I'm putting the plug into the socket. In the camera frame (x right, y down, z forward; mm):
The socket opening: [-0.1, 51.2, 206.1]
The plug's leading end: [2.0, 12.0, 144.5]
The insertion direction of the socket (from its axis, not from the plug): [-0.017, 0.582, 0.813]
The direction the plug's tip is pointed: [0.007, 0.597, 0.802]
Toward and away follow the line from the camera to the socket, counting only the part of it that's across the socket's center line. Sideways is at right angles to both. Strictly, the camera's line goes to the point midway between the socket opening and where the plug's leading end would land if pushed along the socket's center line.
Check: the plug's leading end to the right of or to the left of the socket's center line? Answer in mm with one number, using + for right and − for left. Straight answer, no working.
1.1
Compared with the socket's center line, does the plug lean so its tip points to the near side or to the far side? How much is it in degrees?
Near side, 1°
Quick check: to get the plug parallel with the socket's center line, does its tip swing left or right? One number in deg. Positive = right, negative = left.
-1
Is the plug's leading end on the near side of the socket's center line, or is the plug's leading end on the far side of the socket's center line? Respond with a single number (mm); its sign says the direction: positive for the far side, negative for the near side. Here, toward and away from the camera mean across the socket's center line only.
-4.0
